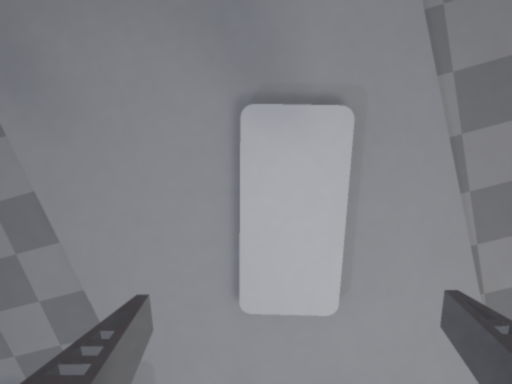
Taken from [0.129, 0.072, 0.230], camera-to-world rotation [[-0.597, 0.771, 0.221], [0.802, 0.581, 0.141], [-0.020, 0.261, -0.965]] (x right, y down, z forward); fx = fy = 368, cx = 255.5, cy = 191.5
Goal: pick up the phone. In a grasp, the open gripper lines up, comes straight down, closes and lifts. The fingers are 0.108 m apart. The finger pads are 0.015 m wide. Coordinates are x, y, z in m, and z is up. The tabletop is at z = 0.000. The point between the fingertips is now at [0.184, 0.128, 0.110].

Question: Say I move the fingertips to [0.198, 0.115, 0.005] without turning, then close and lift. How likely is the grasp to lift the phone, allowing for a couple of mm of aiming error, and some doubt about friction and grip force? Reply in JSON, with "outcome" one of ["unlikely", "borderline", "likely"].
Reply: {"outcome": "unlikely"}

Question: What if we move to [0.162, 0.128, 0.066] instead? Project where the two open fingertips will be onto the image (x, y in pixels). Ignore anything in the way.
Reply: [203, 227] and [432, 222]

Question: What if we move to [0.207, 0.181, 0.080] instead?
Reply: [235, 367] and [460, 365]
